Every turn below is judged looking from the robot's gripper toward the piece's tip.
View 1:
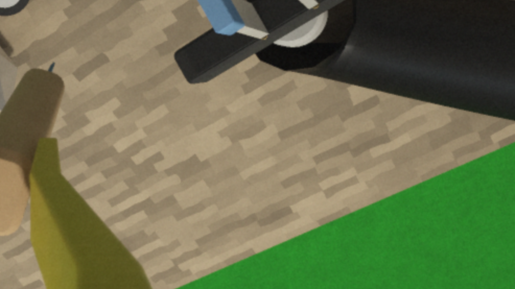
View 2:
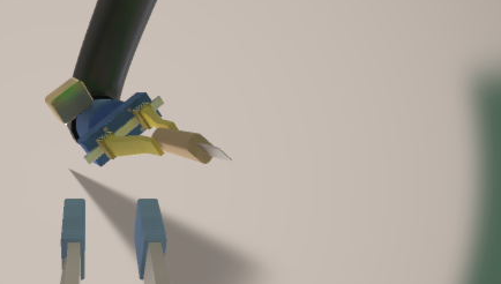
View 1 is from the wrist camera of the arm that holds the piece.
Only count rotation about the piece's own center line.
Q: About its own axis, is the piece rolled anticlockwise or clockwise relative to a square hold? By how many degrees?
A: Clockwise, 15.0°
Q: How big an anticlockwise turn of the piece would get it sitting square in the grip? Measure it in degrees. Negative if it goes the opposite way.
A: 15.0
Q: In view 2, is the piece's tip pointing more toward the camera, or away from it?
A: Toward
